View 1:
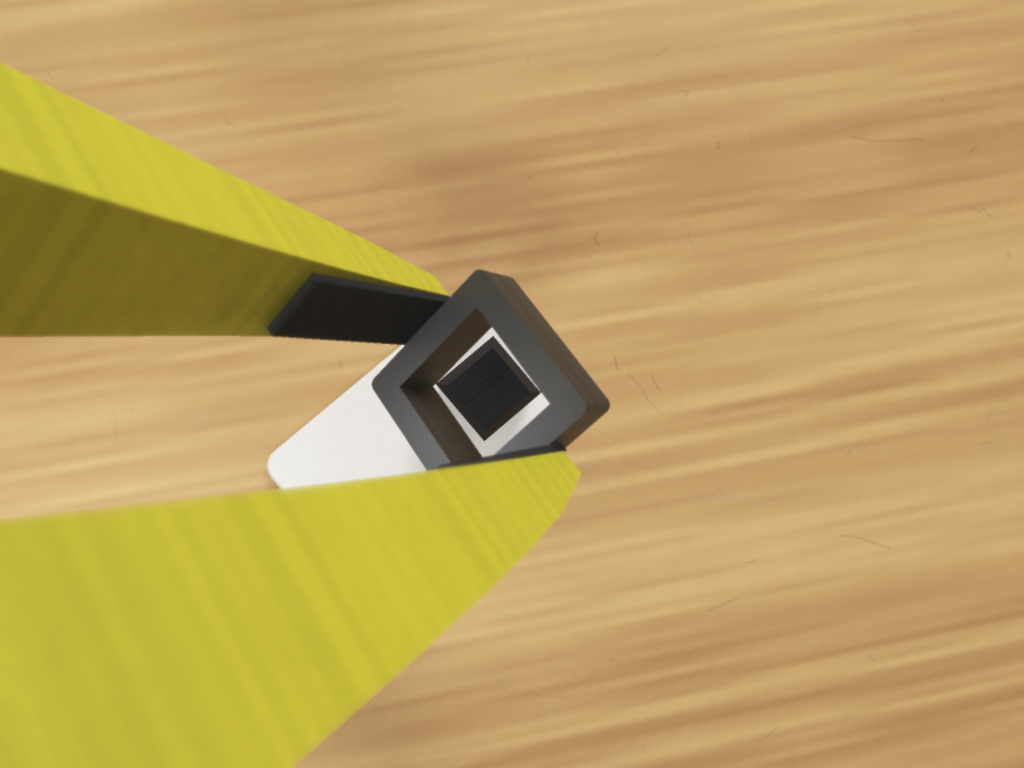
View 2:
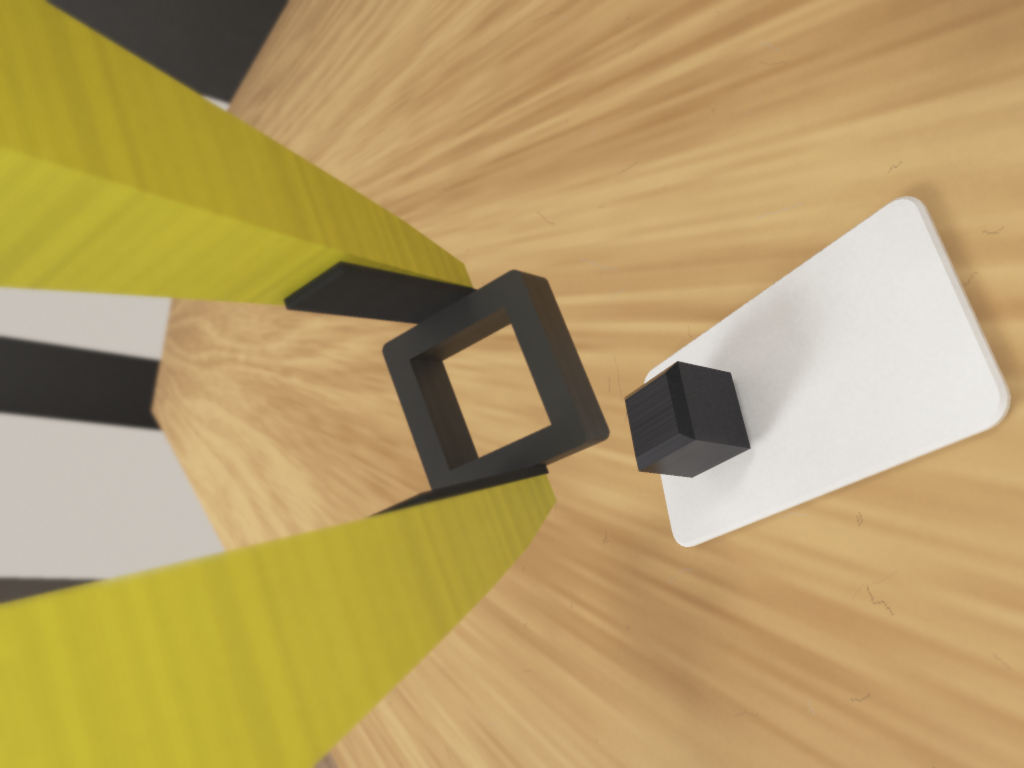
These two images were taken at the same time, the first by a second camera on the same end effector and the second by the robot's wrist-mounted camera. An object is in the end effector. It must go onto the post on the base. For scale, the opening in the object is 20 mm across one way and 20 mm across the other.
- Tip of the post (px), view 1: (489, 388)
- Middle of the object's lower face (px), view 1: (501, 393)
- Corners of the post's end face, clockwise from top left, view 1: (447, 385), (492, 347), (530, 392), (485, 429)
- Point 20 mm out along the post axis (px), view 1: (495, 390)
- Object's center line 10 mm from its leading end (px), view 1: (470, 394)
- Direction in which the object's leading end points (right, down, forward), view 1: [0.48, -0.01, 0.88]
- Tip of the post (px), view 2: (650, 415)
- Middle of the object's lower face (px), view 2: (506, 389)
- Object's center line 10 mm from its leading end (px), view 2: (477, 390)
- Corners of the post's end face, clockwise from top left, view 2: (624, 400), (665, 372), (678, 433), (635, 458)
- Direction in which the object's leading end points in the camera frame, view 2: [0.48, -0.01, 0.88]
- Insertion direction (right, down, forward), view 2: [0.86, 0.15, 0.48]
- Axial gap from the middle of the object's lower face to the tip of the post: 32.2 mm
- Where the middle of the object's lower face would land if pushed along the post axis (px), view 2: (650, 414)
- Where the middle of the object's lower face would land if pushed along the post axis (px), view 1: (489, 390)

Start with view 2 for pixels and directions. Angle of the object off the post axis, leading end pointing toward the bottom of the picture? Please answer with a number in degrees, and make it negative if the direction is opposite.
-5.4

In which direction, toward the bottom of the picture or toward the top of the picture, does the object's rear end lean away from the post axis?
Down

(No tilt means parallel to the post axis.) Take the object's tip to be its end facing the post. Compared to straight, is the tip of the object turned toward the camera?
No

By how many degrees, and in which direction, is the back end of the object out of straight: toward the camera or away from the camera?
33.0°, toward the camera

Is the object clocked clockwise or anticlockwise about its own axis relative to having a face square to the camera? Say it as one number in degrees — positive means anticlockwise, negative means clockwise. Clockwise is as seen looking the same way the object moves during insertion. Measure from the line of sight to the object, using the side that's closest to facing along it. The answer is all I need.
22.1
